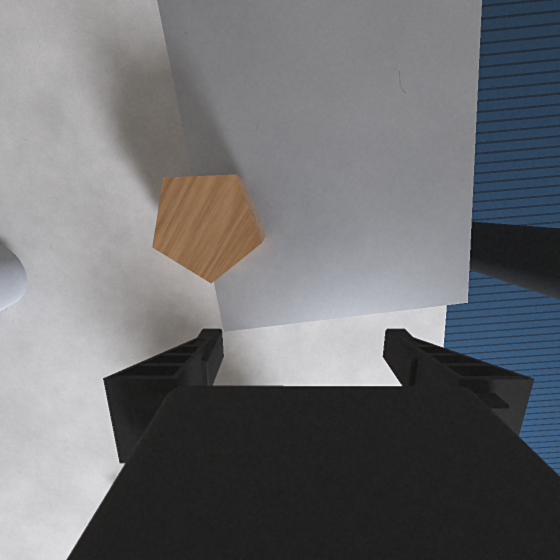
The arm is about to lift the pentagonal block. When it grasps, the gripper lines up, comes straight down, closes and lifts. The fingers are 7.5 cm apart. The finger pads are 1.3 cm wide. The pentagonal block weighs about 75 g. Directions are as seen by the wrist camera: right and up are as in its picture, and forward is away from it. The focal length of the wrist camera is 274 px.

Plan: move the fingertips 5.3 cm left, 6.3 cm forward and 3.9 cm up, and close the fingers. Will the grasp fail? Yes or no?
Yes
